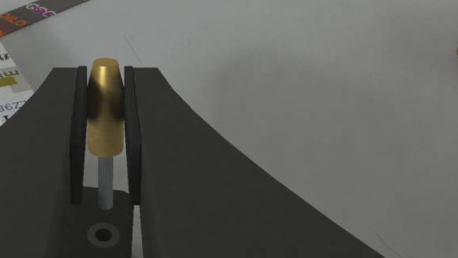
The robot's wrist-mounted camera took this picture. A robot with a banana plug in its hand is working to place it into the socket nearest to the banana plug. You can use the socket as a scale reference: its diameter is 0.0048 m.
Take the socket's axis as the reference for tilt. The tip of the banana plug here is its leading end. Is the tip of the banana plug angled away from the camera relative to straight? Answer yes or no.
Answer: no

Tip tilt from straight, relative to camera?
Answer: 8° toward the camera.

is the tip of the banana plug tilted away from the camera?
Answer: no

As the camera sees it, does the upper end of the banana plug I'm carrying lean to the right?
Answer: No

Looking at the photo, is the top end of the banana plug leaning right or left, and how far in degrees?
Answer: Left, 4°

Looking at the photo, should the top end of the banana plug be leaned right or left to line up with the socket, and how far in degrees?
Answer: Right, 4°
